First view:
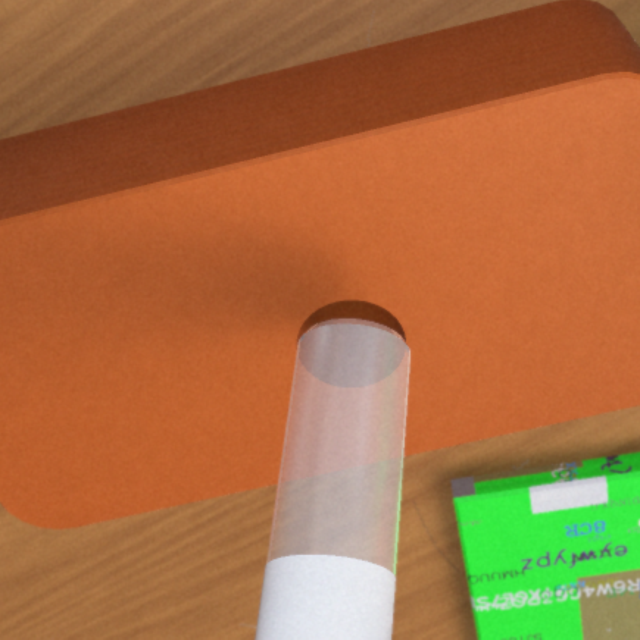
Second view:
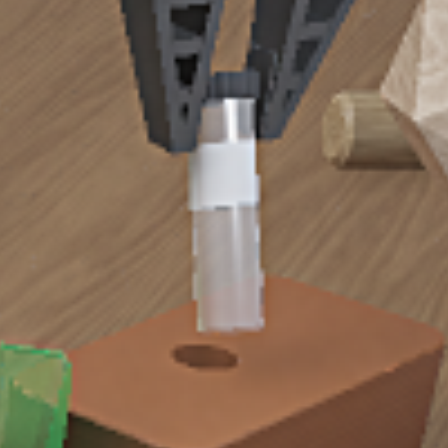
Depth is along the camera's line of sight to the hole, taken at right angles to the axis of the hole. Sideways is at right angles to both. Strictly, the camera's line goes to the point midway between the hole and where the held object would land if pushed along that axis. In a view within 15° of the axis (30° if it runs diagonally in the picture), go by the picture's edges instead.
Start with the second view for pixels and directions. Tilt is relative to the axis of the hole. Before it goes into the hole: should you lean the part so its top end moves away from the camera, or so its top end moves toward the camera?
toward

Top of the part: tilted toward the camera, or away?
Away

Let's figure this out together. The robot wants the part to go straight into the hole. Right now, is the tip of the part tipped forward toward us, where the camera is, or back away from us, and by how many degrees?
Forward toward us, 23 degrees.

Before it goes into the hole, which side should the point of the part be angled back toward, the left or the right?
It should be angled back toward the left.

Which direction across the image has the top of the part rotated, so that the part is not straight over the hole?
Left

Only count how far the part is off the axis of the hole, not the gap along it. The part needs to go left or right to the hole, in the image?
Left

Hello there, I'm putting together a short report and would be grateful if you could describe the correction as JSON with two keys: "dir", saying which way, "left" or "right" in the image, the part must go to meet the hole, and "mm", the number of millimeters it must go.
{"dir": "left", "mm": 4.1}

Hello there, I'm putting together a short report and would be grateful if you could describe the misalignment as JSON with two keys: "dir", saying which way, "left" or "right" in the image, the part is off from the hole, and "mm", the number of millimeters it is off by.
{"dir": "right", "mm": 4.1}

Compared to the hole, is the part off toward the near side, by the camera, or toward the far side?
Toward the near side, 4.7 mm.
